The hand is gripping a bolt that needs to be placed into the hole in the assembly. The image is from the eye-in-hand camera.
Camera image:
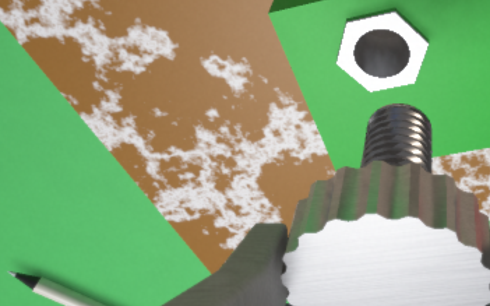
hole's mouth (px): (381, 54)
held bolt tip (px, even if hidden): (399, 128)
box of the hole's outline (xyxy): [353, 28, 410, 78]
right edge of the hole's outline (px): (410, 55)
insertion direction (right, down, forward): [0.05, -0.64, 0.77]
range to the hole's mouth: 21.1 cm
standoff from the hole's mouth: 0.044 m
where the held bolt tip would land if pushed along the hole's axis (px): (402, 51)
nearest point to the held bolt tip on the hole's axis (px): (375, 130)

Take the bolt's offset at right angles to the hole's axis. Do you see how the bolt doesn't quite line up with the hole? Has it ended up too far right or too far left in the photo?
It's ended up too far right.

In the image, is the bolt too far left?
No

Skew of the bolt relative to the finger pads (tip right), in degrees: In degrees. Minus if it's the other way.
3

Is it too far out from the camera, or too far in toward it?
Too far in toward the camera, 1 mm.
